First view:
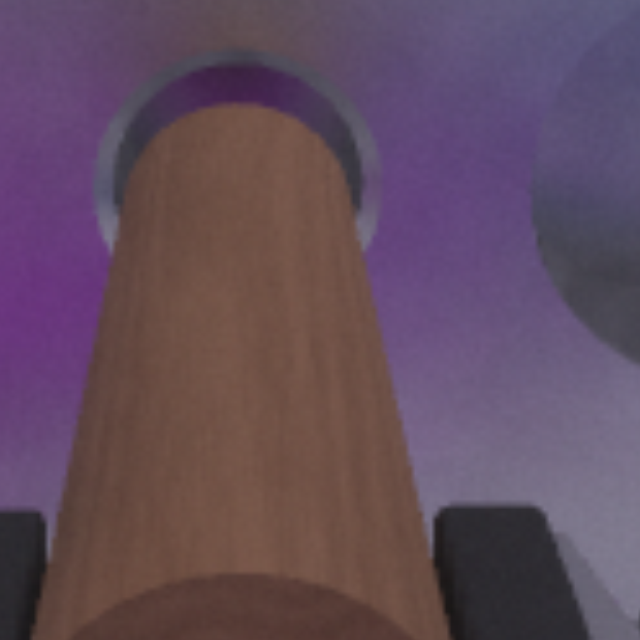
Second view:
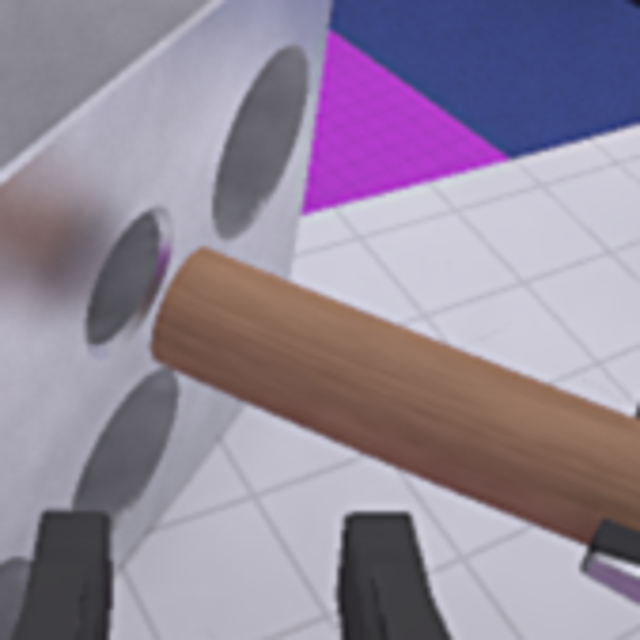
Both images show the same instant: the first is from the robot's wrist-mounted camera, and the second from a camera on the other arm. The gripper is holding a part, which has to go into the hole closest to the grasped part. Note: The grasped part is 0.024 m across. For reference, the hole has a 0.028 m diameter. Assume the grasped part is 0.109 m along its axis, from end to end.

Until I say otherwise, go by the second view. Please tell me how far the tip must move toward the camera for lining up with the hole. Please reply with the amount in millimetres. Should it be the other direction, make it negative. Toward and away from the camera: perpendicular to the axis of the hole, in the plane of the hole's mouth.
0

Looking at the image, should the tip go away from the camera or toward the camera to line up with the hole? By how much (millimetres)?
0 mm

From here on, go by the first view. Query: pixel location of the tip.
[237, 214]

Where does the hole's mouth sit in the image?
[237, 189]

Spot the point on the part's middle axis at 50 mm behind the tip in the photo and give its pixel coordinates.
[238, 380]

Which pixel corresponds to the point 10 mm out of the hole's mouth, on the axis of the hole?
[237, 214]

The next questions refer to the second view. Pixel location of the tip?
[183, 305]

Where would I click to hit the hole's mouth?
[131, 283]

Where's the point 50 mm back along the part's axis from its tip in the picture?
[427, 408]

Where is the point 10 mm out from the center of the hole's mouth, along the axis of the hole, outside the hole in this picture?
[175, 303]

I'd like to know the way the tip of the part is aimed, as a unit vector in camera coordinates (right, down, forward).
[-0.87, -0.33, 0.37]

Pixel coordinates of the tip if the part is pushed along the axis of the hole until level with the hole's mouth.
[131, 282]

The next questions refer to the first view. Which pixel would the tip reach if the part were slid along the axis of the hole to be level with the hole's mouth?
[237, 185]

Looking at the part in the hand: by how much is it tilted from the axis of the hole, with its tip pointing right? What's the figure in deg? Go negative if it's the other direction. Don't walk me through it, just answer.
-0.2
